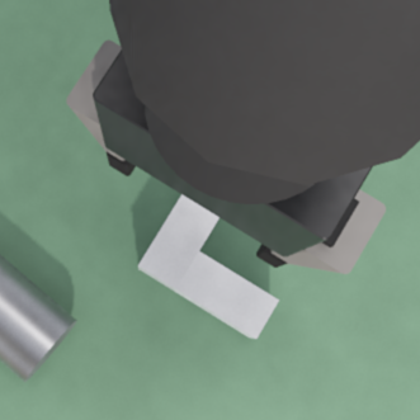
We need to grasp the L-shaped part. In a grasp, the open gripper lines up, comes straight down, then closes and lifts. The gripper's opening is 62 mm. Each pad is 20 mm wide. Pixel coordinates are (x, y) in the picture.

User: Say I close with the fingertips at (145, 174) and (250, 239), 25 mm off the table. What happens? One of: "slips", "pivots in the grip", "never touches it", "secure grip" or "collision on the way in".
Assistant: secure grip
